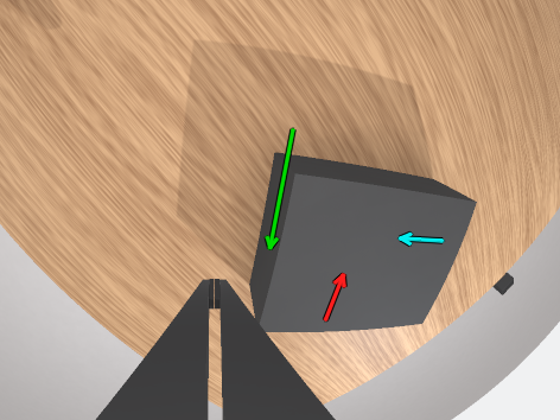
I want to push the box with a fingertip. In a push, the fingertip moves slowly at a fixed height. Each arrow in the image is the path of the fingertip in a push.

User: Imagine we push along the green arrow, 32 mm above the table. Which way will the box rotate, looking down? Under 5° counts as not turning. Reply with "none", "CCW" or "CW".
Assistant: CCW
